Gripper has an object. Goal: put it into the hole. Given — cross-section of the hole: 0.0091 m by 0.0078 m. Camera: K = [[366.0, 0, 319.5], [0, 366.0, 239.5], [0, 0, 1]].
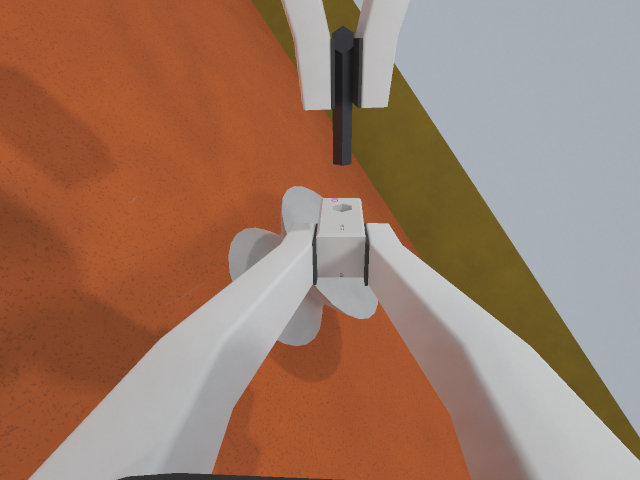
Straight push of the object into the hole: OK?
Yes. It's lined up and straight, so push it straight in.
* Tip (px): [342, 163]
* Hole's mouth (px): [341, 207]
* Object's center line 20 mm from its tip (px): [342, 109]
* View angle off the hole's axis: 66.3°
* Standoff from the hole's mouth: 18.7 mm
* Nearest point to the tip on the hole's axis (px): [342, 163]
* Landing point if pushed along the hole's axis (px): [341, 207]
